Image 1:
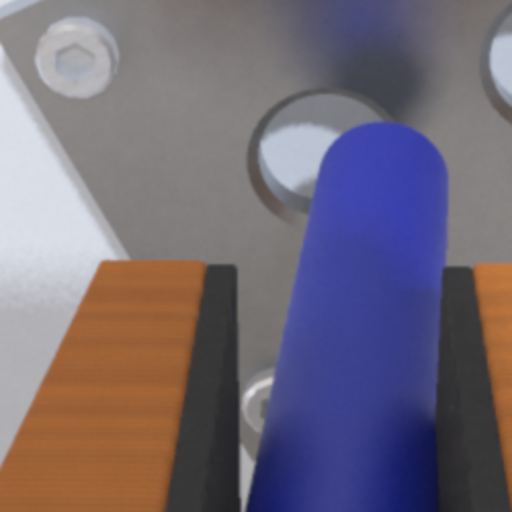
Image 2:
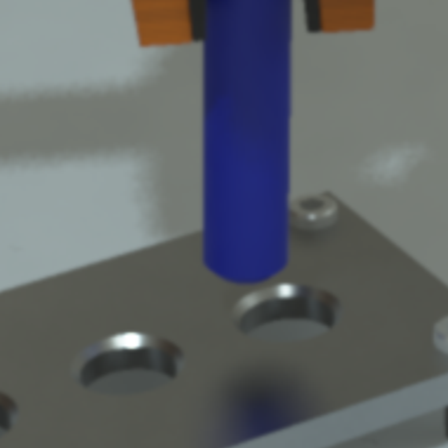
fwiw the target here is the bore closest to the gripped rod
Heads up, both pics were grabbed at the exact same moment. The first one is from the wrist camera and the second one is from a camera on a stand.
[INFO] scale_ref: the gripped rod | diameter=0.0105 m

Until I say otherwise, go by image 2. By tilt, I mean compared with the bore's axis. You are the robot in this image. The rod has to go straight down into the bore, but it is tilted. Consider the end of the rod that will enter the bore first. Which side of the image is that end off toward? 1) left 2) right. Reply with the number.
1
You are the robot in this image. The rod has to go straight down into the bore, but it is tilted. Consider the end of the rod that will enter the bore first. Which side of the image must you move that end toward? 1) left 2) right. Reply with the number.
2
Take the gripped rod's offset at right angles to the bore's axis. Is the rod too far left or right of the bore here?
left
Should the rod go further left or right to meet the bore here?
right
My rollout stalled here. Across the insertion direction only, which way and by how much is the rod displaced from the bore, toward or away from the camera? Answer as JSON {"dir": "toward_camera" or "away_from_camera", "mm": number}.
{"dir": "toward_camera", "mm": 2.9}
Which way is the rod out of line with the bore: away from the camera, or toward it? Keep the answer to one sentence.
It is out of line toward the camera.
